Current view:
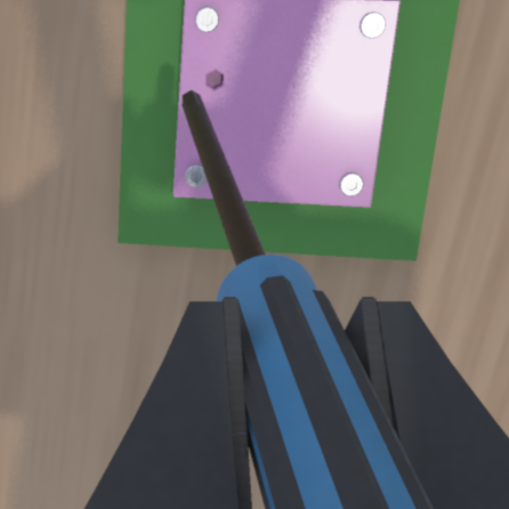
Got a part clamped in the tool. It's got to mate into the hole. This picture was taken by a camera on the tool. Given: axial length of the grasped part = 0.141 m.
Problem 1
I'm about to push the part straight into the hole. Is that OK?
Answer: No. Tilt the part's back end 9 degrees left and 10 degrees up in the image, pivoting on its tip. Move the part 4.0 mm right and 0.7 mm up in the image. Then push it straight in.
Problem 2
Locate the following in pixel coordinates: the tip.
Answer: (190, 99)
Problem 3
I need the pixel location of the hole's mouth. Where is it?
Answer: (215, 79)
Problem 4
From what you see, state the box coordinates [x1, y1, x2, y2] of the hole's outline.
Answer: [206, 70, 223, 89]
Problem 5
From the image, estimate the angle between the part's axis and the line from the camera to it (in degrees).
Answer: 17 degrees
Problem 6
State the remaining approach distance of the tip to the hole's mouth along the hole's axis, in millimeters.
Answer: Can't tell exactly from nearly end-on: roughly 24 to 48 mm. A side view would help.
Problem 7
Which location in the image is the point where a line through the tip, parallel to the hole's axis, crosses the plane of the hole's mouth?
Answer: (198, 83)
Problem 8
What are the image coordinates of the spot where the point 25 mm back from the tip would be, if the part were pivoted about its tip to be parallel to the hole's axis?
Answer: (184, 113)
